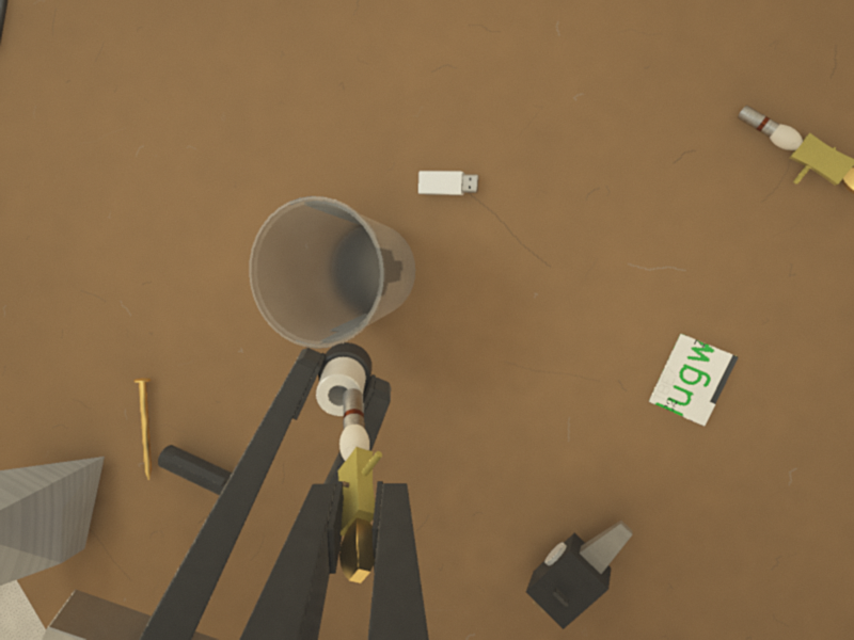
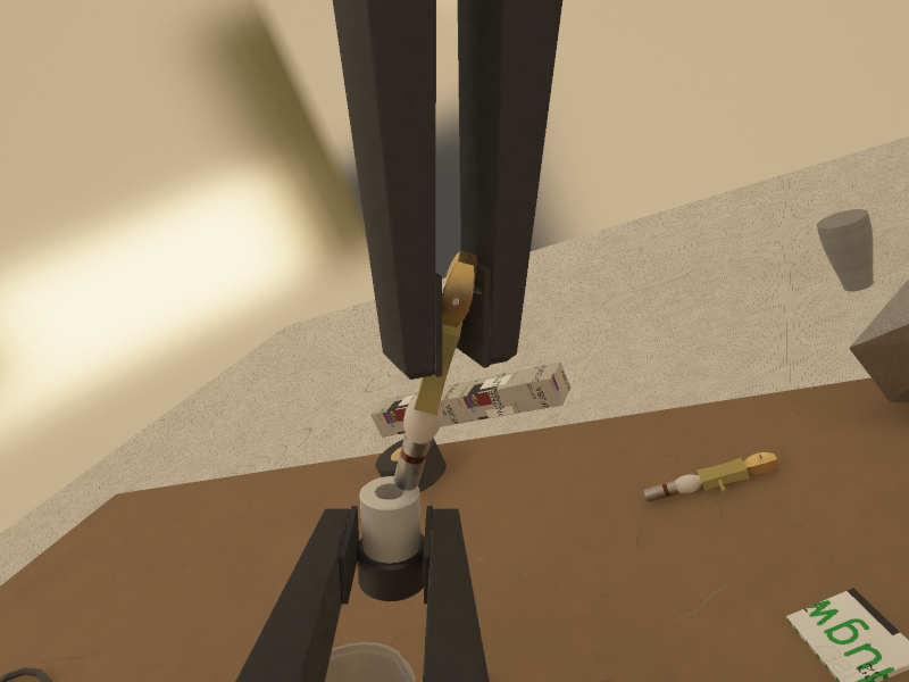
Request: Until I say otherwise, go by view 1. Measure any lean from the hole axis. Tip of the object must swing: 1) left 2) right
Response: 2
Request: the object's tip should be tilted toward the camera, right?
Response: no
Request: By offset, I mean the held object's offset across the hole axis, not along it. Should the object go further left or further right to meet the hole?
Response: left
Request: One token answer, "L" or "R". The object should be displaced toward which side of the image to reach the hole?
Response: L
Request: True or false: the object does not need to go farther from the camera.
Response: False
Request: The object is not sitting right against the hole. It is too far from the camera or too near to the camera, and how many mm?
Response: Too near to the camera, by 1.6 mm.
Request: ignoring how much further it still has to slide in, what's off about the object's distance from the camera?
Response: it's too close
